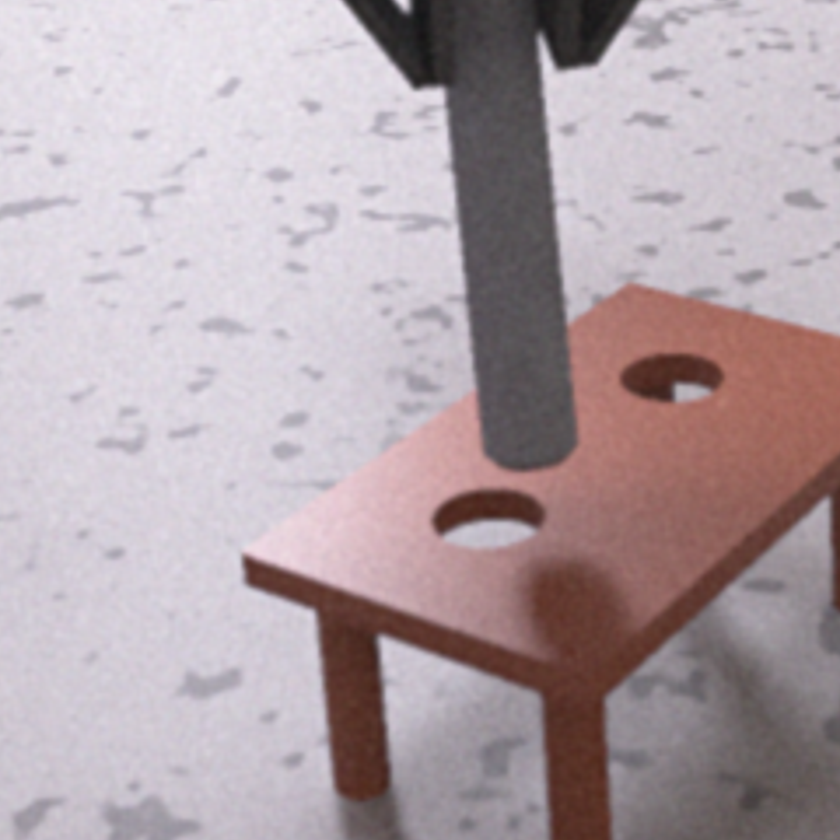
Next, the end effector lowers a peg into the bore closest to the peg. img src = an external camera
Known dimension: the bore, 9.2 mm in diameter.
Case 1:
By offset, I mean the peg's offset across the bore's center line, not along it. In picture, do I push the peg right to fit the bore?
No
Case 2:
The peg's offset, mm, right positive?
3.7 mm
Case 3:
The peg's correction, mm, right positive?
-3.7 mm
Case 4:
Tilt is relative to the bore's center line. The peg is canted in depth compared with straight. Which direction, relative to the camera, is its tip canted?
Toward the camera
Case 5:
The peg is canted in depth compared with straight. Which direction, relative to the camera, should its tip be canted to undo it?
Away from the camera
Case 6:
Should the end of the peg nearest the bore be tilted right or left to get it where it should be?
left
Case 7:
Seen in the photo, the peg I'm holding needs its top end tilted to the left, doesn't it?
No
